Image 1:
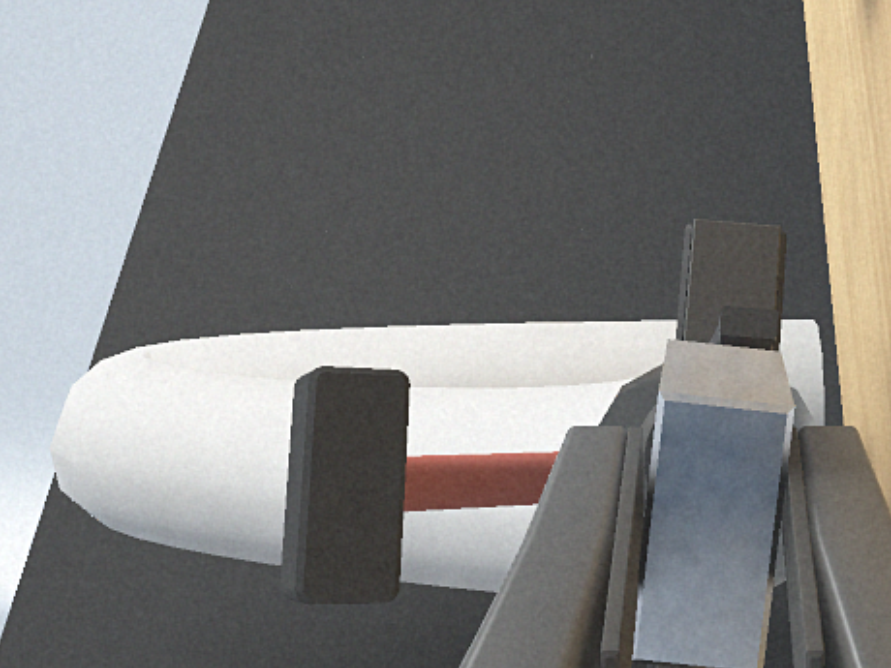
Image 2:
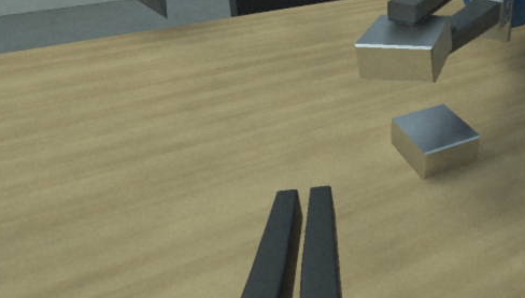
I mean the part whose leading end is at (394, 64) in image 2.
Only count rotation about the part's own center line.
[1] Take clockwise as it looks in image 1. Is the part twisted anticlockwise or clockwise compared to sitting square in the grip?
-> clockwise
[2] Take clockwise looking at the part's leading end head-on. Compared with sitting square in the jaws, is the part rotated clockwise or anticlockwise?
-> anticlockwise
